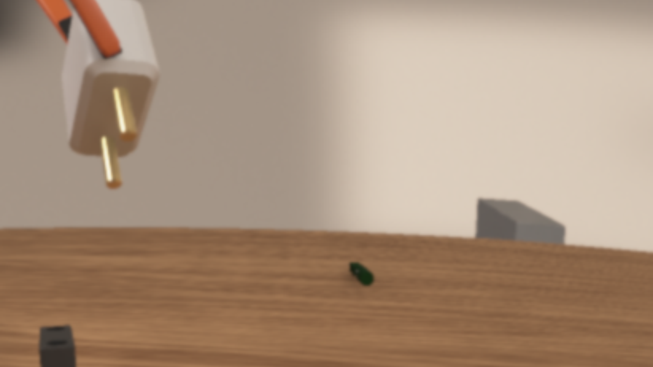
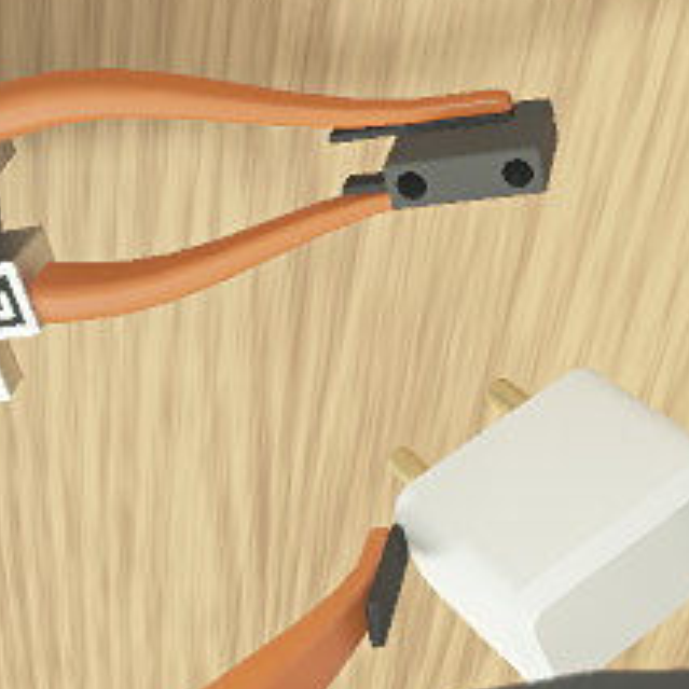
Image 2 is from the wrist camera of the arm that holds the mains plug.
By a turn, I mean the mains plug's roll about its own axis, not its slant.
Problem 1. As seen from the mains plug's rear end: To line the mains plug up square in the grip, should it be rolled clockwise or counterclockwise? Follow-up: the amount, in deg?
clockwise, 14°

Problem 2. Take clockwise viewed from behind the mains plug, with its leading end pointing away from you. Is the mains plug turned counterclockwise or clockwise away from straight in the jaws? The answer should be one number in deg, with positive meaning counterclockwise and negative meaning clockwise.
14
